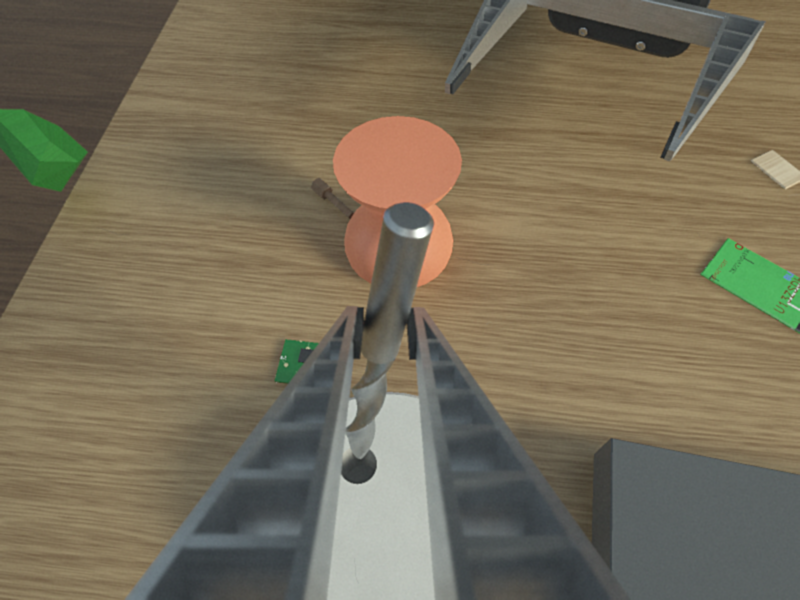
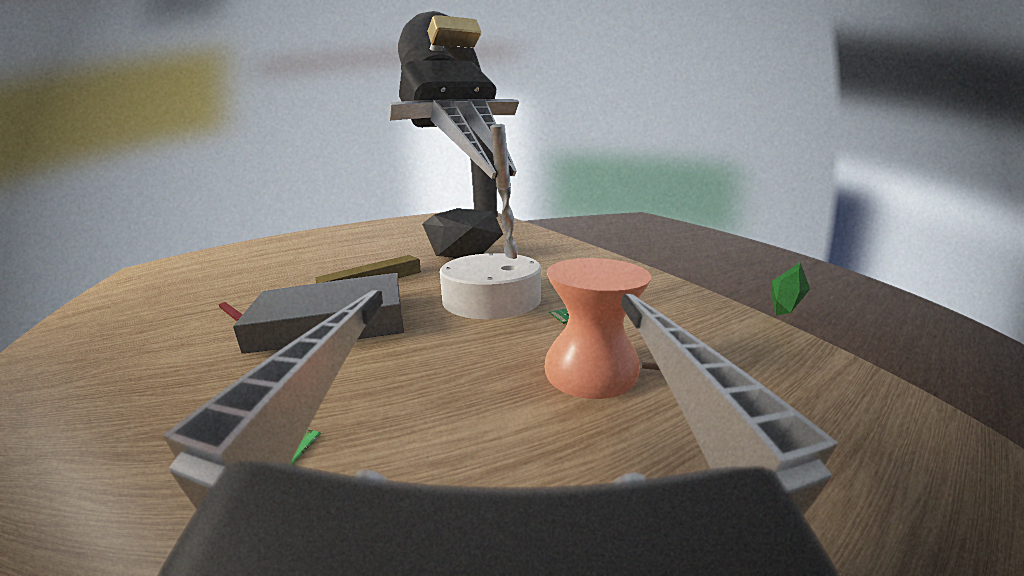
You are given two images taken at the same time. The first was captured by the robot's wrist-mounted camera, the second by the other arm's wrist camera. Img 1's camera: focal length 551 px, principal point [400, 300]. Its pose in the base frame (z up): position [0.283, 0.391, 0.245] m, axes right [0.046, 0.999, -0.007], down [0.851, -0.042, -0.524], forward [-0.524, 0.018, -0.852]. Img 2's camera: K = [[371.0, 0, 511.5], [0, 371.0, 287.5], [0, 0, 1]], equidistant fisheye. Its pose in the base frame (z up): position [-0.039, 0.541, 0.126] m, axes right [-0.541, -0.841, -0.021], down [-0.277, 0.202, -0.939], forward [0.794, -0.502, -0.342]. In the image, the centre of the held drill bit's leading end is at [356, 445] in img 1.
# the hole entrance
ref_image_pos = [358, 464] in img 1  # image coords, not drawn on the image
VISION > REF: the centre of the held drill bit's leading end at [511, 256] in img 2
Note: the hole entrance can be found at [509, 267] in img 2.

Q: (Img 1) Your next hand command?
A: Tilt the held drill bit's upper end 12° left and 6° towards the camera, pivoting on its leading end. Shift the held drill bit 1.2 mm left and 4.2 mm towards the camera. Then slide it straight in.
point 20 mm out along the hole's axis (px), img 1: [354, 449]
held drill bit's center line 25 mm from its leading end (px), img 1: [364, 412]
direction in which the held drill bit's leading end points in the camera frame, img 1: [-0.16, 0.64, 0.75]
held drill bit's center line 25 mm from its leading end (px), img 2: [508, 230]
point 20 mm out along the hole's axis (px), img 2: [508, 245]
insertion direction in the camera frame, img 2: [0.02, 0.94, 0.34]
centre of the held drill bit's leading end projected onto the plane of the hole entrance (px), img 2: [511, 269]
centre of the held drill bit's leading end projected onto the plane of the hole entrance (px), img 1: [358, 453]
